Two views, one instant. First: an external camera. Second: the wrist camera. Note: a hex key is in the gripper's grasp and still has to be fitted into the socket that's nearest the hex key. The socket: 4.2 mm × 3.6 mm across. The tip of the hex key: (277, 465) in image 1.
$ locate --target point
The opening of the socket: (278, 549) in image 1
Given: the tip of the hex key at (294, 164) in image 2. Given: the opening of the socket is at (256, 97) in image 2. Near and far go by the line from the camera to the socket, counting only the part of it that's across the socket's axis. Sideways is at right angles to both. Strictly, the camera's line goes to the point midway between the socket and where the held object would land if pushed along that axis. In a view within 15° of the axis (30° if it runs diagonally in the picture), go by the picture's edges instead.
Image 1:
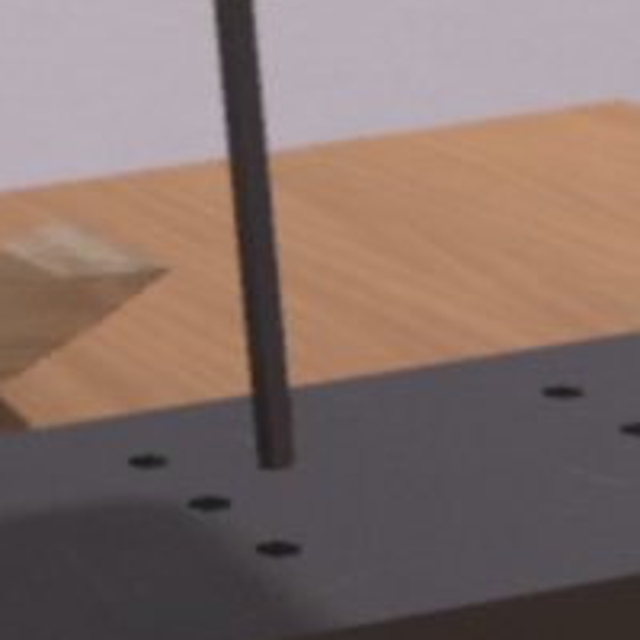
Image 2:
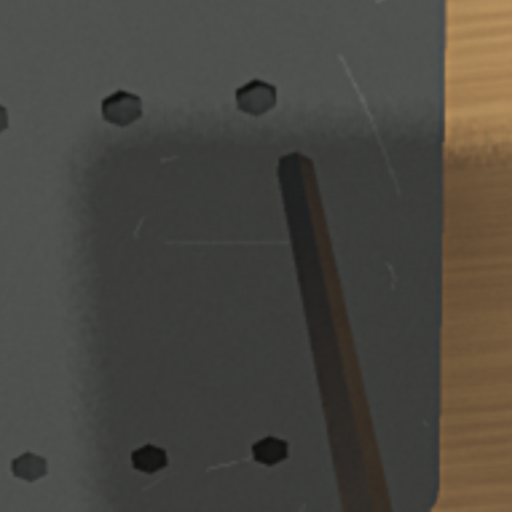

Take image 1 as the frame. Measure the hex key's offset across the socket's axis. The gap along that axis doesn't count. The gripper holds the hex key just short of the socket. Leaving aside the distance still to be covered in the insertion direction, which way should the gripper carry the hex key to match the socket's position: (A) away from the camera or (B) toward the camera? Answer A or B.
A
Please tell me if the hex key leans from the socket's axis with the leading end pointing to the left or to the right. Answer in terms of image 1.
Right
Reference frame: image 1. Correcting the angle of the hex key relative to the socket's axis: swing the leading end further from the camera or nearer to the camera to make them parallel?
Further
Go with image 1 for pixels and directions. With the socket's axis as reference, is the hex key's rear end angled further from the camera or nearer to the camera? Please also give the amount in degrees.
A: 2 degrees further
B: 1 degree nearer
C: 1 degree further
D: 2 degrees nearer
A
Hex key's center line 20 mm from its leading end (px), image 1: (254, 224)
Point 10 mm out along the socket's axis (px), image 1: (281, 434)
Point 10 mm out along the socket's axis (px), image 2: (280, 169)
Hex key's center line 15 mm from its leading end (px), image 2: (324, 309)
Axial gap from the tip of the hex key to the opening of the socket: 8.0 mm
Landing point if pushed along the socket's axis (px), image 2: (274, 107)
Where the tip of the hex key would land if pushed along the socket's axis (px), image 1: (275, 557)
